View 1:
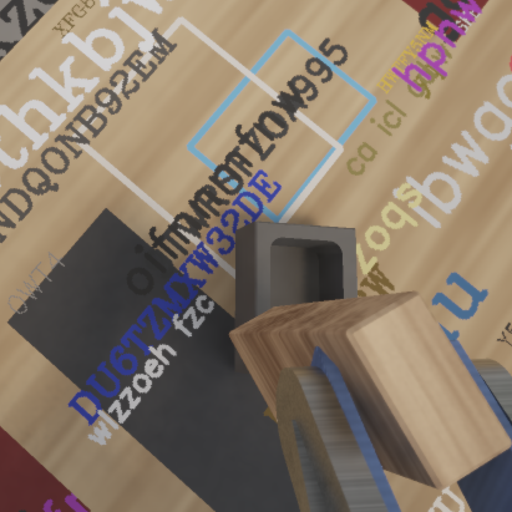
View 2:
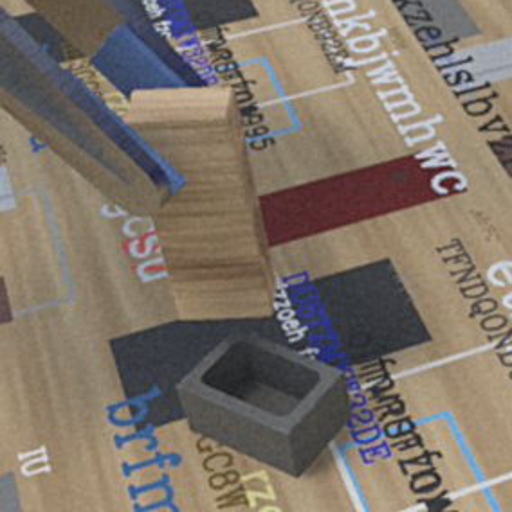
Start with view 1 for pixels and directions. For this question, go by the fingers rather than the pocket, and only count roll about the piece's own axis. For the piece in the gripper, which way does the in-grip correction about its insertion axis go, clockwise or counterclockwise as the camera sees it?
clockwise

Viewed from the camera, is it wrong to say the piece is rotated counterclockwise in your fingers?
No

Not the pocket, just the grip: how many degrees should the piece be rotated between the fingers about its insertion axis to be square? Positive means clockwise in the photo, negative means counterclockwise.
25°

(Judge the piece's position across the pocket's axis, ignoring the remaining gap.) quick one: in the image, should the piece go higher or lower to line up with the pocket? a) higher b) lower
a

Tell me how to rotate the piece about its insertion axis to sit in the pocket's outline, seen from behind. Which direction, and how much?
Clockwise, 32 degrees

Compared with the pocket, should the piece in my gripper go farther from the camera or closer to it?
It should go farther from the camera.
